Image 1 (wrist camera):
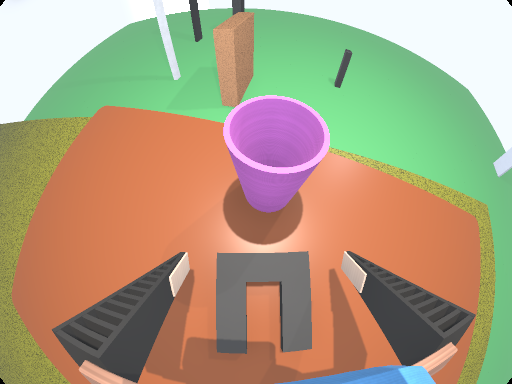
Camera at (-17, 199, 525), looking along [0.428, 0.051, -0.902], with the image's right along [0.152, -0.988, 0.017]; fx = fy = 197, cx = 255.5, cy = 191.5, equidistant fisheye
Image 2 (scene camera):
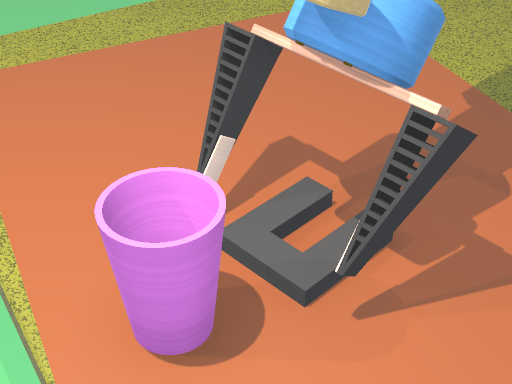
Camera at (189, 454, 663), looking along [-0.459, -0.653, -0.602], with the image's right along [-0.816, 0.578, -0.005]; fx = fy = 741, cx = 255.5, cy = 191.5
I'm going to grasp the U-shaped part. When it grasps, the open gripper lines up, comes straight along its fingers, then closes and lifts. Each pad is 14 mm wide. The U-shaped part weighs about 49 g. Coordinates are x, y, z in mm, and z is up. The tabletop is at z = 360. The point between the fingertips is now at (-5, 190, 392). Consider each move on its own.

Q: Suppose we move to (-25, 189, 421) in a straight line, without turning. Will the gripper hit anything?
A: No

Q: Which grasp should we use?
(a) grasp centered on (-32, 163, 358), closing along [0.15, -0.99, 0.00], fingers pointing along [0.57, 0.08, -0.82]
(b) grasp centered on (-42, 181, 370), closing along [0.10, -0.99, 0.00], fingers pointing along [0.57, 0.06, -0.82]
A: (b)

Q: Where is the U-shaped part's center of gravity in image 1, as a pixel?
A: (263, 298)

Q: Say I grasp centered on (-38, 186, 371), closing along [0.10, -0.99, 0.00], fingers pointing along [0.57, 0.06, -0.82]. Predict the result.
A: It's held firmly, and lifts cleanly.

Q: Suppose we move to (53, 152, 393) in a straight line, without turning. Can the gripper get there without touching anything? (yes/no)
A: no

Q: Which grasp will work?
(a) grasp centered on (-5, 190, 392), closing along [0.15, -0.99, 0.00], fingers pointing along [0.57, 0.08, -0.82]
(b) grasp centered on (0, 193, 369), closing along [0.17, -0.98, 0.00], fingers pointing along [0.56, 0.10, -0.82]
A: (b)

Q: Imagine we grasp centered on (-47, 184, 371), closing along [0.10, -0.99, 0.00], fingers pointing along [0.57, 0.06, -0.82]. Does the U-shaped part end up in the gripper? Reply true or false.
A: true

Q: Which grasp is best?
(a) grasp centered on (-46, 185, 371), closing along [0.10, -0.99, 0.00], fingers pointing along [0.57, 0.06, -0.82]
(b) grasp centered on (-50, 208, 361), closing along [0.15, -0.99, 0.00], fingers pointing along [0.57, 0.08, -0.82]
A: (a)
